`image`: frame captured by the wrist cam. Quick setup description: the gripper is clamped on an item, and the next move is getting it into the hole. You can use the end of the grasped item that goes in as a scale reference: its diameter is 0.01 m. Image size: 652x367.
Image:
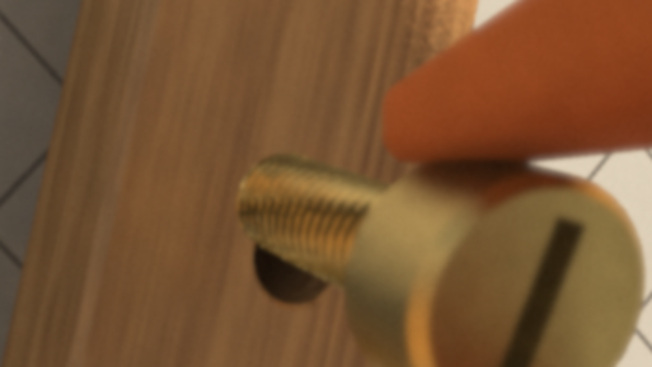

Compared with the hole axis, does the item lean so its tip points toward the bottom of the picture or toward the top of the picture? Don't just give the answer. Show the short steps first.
Tip at (279, 200)
30 mm back along its center line: (448, 271)
If it were straight, that would be at (476, 177)
The difference has a component of 92.2 px toward the bottom of the picture
At about 12.91 px/mm, that's 92.2 / 12.91 = 7.1 mm
Its back end leans asin(7.1 / 30) = 14° that way, so its tip points toward the top of the picture
Answer: Up
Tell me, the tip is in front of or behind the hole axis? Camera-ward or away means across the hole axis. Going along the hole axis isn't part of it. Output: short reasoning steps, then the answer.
Tip at (279, 200), hole at (298, 257)
Gap along the axis ≈ 11.4 mm
Pushed straight in, it lands at (225, 207)
Its miss has a component of 69.1 px toward the viewer
Scale that way ≈ 8.11 px/mm
Offset = 69.1 / 8.11 = 8.5 mm
Answer: In front
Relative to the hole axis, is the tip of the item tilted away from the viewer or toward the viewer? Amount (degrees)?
Away, 5°
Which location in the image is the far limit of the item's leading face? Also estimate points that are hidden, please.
(323, 198)
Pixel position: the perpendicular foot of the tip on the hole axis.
(356, 255)
